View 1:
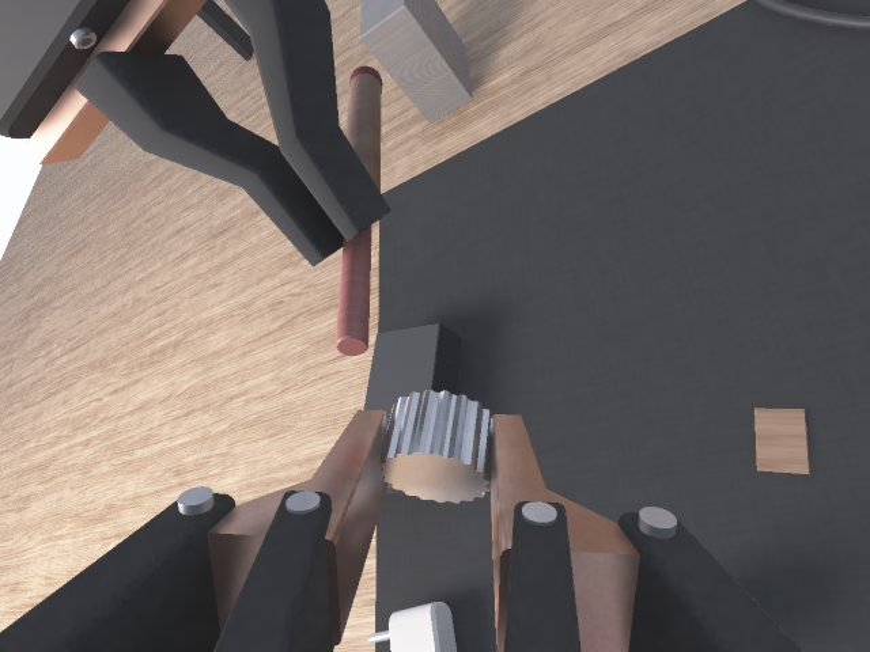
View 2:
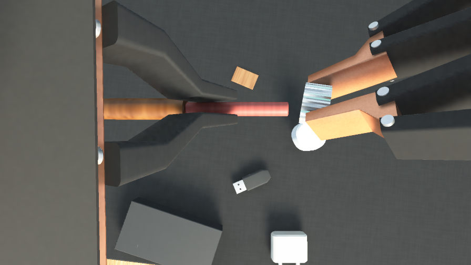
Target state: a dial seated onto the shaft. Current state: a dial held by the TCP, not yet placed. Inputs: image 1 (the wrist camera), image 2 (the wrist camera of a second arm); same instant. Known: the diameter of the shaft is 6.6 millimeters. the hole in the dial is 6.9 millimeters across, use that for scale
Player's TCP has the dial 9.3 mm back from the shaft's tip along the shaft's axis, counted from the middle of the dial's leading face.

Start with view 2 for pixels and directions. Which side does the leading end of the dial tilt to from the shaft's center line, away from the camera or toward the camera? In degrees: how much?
Away, 8 degrees
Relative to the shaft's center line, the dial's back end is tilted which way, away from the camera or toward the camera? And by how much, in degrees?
Toward, 8 degrees
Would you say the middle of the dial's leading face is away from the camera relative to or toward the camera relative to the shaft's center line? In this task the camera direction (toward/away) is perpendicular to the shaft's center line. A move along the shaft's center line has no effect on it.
Away
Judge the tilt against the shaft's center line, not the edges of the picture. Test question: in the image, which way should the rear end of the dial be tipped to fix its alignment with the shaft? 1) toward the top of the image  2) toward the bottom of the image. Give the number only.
1
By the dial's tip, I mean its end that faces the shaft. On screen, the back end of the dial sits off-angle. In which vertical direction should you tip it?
Up
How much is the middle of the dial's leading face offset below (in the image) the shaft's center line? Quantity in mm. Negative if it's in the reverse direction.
-3.1
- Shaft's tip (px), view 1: (351, 347)
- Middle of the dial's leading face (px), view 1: (443, 419)
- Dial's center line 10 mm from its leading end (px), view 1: (436, 463)
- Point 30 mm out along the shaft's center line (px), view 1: (344, 492)
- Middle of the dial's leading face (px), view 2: (302, 102)
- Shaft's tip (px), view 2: (288, 109)
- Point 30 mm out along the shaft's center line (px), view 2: (355, 109)
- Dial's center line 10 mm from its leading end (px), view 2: (321, 105)
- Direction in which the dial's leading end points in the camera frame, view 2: [-0.96, -0.18, 0.23]
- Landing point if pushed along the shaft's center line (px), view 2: (285, 102)
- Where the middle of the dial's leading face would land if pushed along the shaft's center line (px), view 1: (440, 382)
